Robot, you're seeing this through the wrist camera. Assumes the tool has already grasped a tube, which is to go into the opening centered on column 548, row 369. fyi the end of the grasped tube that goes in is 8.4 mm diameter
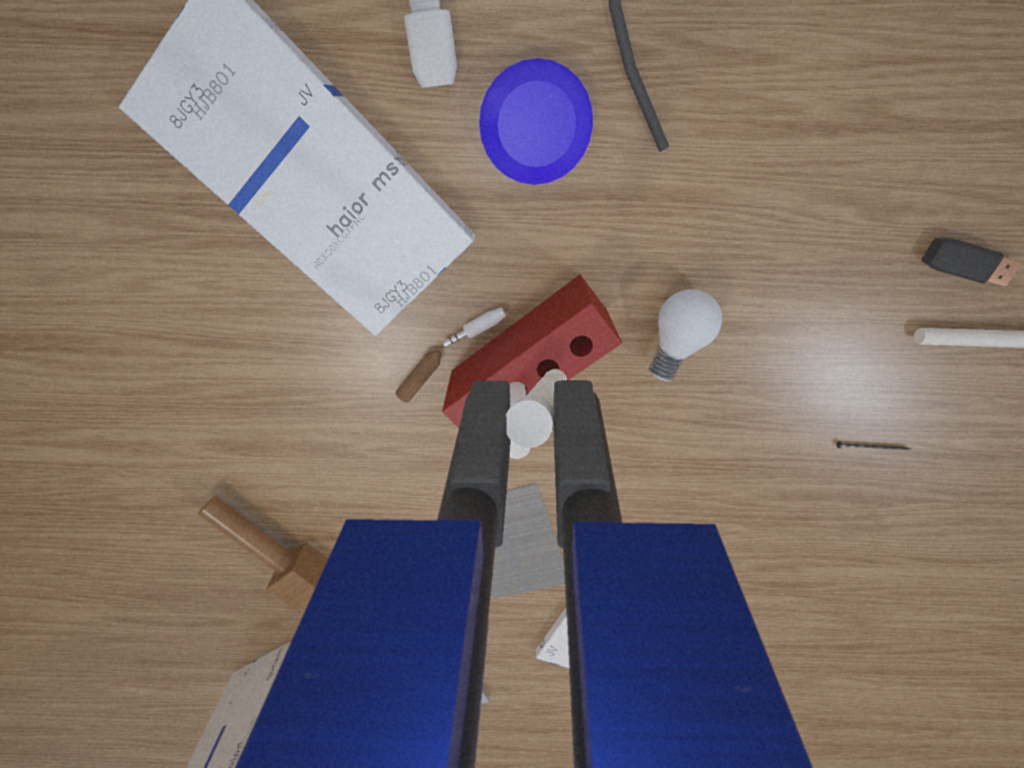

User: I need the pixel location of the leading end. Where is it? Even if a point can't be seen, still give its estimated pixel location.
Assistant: x=555, y=380
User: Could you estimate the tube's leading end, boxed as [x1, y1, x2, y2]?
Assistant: [544, 370, 566, 391]
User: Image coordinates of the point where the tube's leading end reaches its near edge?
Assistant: x=554, y=370
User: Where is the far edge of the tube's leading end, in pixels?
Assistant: x=556, y=391
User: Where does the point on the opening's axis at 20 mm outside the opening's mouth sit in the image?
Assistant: x=550, y=390
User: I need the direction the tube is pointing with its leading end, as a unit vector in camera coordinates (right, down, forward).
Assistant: [0.15, -0.12, 0.98]
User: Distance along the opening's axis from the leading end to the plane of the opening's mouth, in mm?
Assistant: 45.8 mm
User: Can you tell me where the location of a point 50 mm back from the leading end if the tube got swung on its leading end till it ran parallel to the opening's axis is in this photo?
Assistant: x=568, y=463
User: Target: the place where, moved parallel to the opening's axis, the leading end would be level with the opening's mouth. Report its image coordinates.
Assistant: x=548, y=332
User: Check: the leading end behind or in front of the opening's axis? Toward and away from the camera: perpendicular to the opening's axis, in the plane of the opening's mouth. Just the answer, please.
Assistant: in front
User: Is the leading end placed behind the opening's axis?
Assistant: no
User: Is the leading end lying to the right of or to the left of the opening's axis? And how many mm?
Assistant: right, 2.3 mm
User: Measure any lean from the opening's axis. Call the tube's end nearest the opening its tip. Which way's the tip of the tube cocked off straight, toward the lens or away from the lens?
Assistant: Away
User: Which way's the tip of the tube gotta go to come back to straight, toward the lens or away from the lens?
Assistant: Toward
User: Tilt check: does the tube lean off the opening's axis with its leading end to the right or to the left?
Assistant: right
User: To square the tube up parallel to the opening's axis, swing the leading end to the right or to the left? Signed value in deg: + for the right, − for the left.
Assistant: -5
